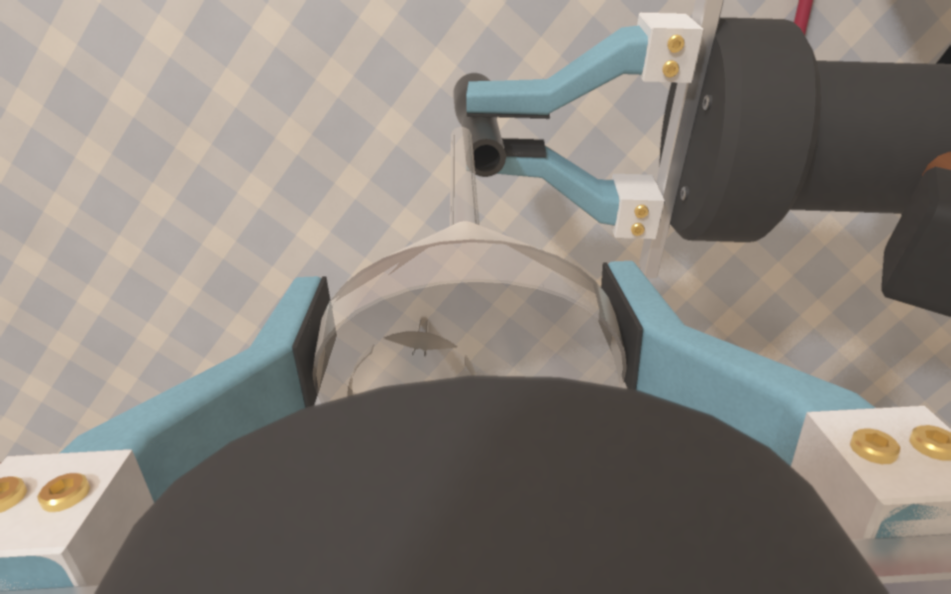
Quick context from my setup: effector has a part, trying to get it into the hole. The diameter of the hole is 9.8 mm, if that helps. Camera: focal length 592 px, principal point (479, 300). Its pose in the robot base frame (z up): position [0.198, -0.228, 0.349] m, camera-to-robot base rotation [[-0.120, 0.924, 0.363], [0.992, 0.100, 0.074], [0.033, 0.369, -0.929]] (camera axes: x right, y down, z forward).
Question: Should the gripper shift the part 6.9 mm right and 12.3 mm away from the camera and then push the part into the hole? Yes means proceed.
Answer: No. Swing the part's rear end 3° right and 10° towards the camera, pivoting on its tip. Then make that move, and push it straight in.
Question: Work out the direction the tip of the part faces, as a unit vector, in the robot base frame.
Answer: [-0.43, -0.07, -0.90]
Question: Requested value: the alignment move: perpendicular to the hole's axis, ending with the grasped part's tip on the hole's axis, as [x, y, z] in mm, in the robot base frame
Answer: [9.6, 9.8, -3.2]
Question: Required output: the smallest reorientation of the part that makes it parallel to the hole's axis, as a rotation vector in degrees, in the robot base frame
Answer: [0, -11, 1]
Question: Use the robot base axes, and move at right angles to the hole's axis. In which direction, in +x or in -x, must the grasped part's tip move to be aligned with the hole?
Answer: +x
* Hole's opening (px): (485, 158)
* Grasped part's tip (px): (461, 135)
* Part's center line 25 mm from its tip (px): (463, 183)
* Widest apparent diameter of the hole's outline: 29 px
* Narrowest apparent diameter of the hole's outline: 27 px
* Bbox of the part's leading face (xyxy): [451, 126, 471, 144]
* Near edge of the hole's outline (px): (483, 144)
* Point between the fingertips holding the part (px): (466, 299)
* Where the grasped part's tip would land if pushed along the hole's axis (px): (460, 126)
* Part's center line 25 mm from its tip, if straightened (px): (464, 168)
